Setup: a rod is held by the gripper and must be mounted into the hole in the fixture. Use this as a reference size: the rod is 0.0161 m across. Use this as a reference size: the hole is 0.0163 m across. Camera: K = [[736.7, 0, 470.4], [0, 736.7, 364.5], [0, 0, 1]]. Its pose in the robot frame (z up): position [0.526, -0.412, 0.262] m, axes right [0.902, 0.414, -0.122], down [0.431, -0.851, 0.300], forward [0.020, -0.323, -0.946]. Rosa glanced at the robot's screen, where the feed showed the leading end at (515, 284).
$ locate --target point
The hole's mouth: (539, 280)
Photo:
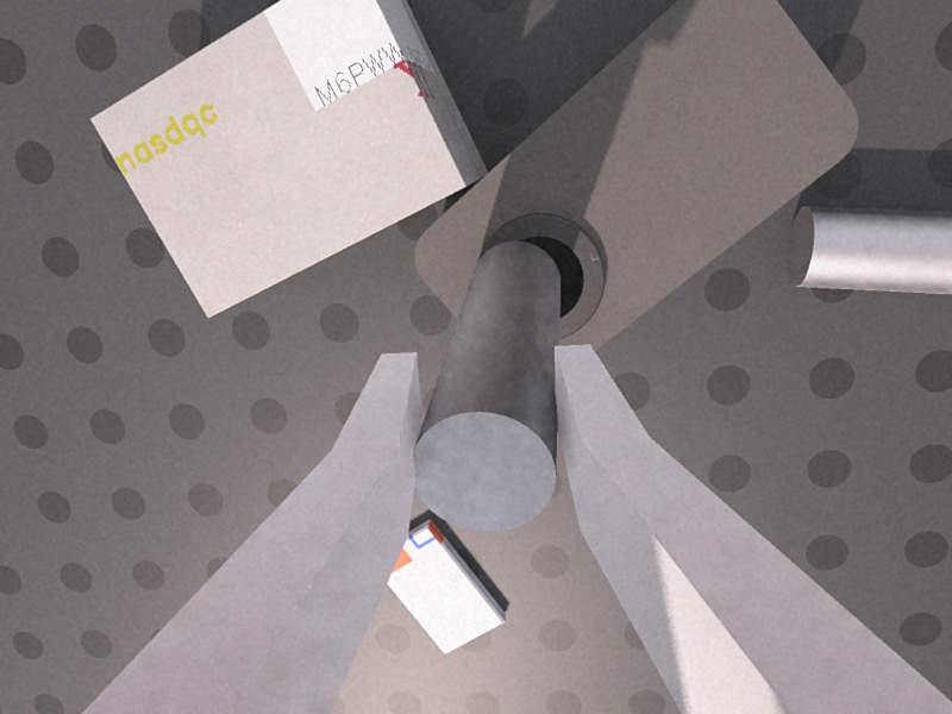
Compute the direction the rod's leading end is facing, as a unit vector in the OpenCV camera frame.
[0.12, -0.45, 0.88]

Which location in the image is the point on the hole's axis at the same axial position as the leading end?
(538, 284)

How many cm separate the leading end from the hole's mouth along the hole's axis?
Hard to tell when looking along the axis: about 0 to 1.3 cm. A side view would settle it.

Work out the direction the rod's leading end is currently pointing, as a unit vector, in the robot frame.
[-0.07, 0.15, -0.99]

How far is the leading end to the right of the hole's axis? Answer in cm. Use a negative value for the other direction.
-0.4

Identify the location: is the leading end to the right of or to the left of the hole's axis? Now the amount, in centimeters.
0.4 cm left

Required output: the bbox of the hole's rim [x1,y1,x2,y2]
[495, 236, 583, 323]

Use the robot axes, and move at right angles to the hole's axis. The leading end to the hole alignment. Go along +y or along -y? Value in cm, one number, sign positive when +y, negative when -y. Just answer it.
+0.2

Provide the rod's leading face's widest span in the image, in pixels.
89

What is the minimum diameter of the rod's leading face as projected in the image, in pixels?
83

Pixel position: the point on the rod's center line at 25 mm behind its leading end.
(505, 343)

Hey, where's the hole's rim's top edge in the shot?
(540, 236)

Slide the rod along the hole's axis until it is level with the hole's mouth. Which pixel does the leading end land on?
(517, 280)

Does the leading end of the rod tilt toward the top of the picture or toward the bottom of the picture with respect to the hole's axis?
up

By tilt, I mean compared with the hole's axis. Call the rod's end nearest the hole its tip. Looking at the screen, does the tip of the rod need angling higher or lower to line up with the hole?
Lower

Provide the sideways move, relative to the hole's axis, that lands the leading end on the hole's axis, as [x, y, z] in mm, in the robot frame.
[3.7, 1.8, 0.0]
